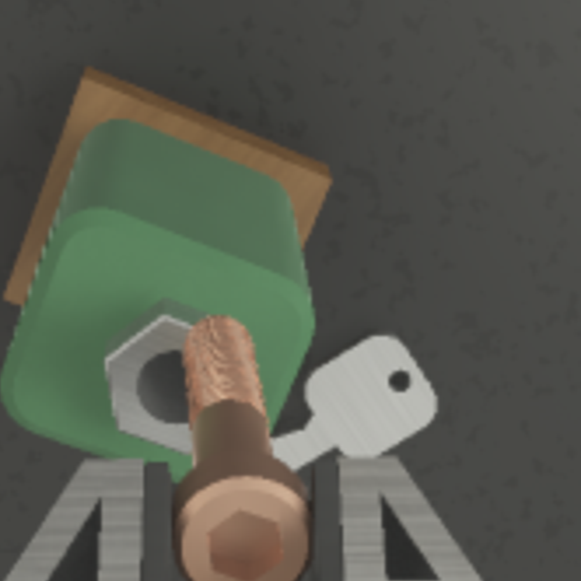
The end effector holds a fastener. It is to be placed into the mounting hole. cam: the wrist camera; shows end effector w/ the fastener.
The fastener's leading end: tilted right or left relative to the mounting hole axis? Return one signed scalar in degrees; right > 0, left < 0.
-2
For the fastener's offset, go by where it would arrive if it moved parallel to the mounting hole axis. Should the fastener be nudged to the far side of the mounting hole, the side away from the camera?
Yes
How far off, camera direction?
6.4 mm too close to the camera.
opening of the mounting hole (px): (176,387)
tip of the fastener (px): (218,346)
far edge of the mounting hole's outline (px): (175,424)
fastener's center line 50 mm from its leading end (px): (243,537)
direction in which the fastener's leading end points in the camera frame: [-0.14, -0.41, 0.90]
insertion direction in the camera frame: [-0.10, -0.41, 0.91]
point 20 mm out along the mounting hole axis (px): (173,454)
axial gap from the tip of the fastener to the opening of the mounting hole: 3.2 mm
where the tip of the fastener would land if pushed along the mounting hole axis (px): (217,337)
